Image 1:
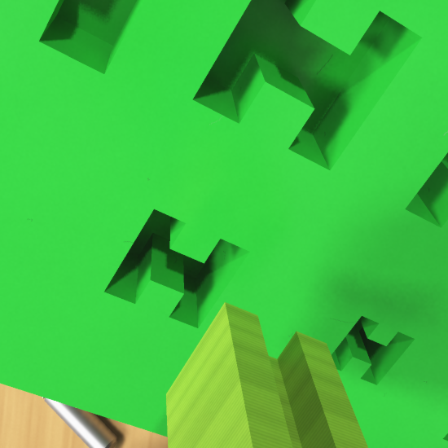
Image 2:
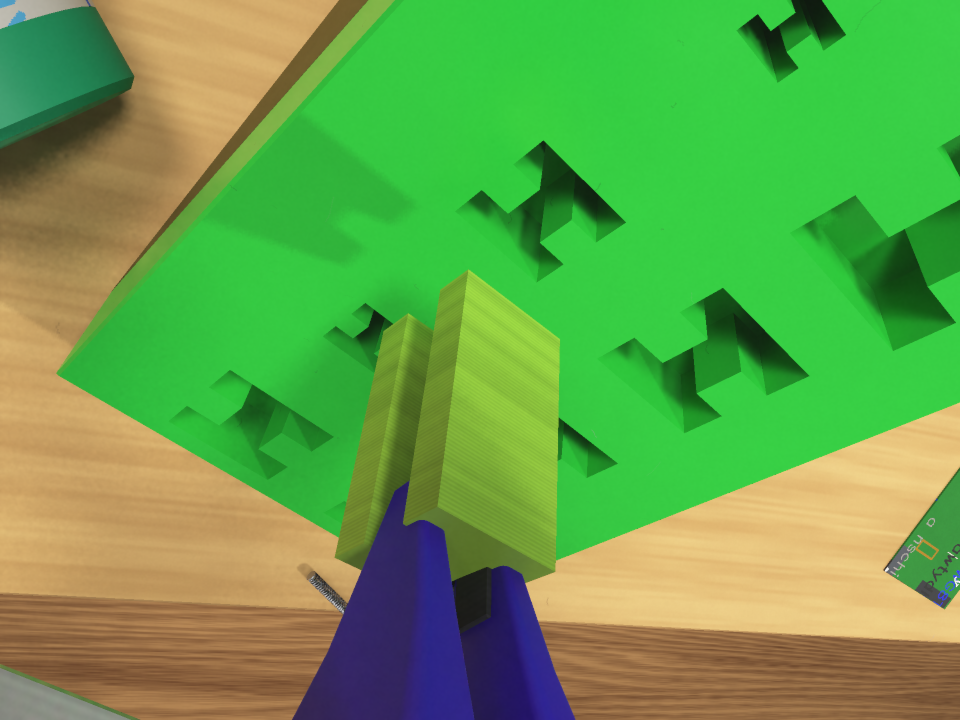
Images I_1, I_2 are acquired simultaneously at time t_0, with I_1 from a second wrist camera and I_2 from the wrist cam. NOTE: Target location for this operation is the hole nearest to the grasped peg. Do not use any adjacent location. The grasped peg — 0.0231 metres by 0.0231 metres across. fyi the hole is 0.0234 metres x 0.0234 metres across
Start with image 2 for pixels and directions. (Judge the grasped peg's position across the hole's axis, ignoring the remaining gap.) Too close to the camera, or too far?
Too far.

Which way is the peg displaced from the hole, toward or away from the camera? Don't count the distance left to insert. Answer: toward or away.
away

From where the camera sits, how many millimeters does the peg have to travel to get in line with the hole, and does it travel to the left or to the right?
9.2 mm, to the right

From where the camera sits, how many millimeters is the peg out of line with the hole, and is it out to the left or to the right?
9.2 mm, to the left

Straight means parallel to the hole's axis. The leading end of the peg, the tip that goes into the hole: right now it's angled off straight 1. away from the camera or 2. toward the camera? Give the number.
2

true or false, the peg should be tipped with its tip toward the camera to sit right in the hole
false

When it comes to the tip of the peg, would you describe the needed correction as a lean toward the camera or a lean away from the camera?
Away

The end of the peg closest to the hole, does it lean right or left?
It leans left.

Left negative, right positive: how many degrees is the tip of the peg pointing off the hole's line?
-3°
